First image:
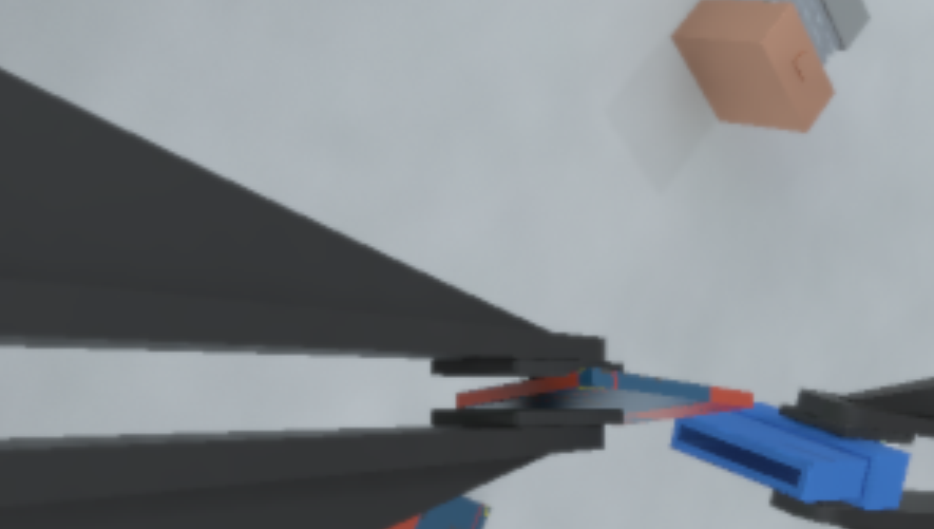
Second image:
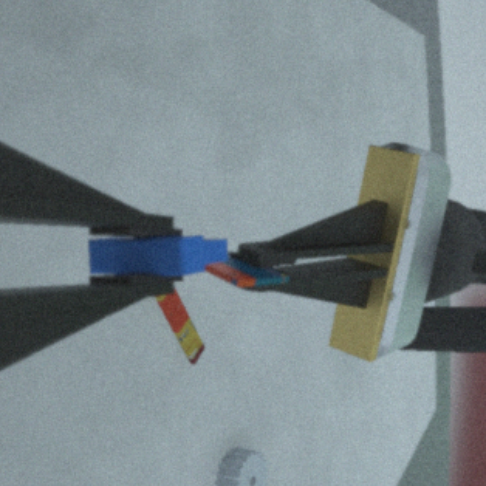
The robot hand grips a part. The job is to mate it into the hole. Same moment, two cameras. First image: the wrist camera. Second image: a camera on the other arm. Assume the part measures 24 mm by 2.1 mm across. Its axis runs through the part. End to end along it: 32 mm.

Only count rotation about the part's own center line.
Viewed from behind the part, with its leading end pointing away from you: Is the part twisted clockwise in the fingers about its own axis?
no
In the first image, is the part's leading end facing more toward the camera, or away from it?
away
